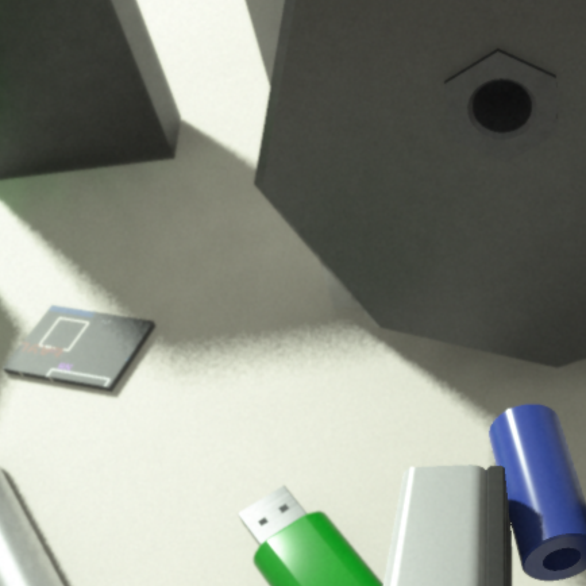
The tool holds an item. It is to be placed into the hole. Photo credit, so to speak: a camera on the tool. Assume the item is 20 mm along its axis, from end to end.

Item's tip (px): (524, 429)
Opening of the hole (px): (502, 109)
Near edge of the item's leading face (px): (523, 404)
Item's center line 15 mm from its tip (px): (552, 525)
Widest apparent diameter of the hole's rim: 60 px
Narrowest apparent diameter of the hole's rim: 52 px
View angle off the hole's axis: 33 degrees

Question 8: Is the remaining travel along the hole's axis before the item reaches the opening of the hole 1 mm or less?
No
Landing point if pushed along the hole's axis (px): (515, 82)
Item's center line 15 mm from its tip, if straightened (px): (526, 531)

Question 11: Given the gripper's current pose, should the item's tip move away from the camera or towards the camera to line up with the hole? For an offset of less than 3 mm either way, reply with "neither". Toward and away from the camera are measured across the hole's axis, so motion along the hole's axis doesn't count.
Away

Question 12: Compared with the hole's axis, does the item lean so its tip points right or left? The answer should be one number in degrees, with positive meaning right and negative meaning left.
-11

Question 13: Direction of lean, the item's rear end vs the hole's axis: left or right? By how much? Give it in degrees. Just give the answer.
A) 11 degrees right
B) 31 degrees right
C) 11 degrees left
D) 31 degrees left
A

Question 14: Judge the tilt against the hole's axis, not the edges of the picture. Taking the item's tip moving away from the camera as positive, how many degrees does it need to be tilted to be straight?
-3°

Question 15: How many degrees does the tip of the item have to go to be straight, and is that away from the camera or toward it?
3°, toward the camera
